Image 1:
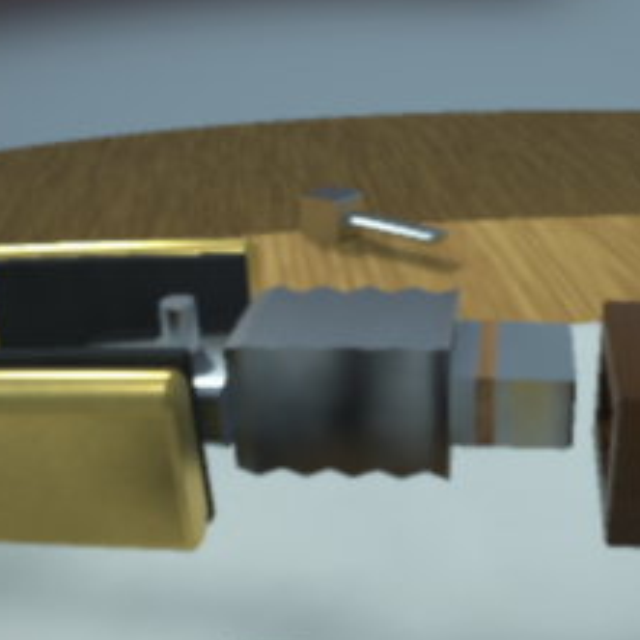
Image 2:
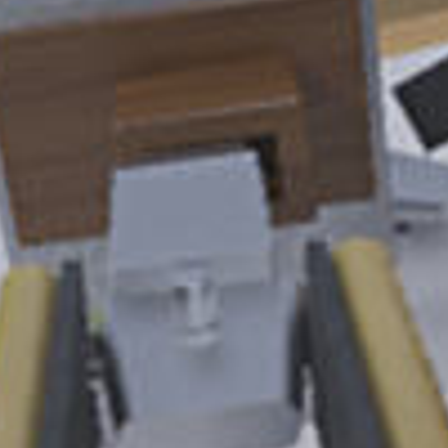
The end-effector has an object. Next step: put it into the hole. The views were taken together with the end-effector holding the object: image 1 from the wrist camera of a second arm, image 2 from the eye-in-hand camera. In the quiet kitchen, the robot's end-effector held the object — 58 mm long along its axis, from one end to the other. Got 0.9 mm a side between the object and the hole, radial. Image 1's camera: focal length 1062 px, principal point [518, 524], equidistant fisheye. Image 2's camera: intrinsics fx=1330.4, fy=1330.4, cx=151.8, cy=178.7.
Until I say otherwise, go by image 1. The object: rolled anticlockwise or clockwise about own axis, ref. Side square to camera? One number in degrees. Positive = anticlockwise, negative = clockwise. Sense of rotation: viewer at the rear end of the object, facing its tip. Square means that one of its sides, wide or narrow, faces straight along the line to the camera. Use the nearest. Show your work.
Across its tip, its midline runs from [570, 414] to [574, 352]
Square to the camera, that would run from [571, 418] to [573, 349]
So it's rolled about 26° clockwise
Answer: -26
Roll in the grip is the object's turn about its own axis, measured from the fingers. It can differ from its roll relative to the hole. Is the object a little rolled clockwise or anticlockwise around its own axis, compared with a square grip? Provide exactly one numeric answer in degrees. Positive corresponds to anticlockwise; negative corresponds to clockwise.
4
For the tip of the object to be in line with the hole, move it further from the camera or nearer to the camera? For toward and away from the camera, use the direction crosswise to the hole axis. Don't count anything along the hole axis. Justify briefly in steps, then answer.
Image 1: tip at [572, 384], hole at [604, 416]
Image 2: tip at [189, 175], hole at [216, 175]
Let g be the gap along the axis, d the offset away from image 1's camera, and s the offset downward in image 1
s ≈ -3.5 mm
In image 1 it looks 3.7 mm out along the axis: 1.0 g + 0.09 d = 3.7
In image 2 it looks -3.5 mm across the axis (right is positive): -0.89 d + 0.46 s = -3.5
Solving: g = 3.5 mm, d = 2.1 mm
Answer: Nearer
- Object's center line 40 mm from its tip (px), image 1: [220, 376]
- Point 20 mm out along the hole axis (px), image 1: [422, 410]
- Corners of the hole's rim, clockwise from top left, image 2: [146, 150], [276, 131], [285, 200], [157, 218]
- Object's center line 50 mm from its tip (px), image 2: [206, 388]
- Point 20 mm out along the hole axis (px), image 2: [225, 243]
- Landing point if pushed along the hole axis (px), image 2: [188, 165]
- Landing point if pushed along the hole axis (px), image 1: [603, 385]
